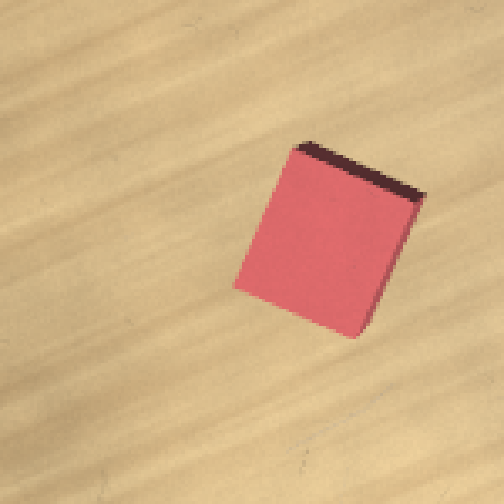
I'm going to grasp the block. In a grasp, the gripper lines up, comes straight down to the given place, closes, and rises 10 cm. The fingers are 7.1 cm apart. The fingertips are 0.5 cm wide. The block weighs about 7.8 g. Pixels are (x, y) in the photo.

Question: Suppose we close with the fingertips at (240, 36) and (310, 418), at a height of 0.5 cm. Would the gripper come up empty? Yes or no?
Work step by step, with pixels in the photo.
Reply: Way in: clear.
The fingers overlap it by 0.9 cm from their tips.
They only catch its edge, so the first finger pushes it aside.
Answer: Yes
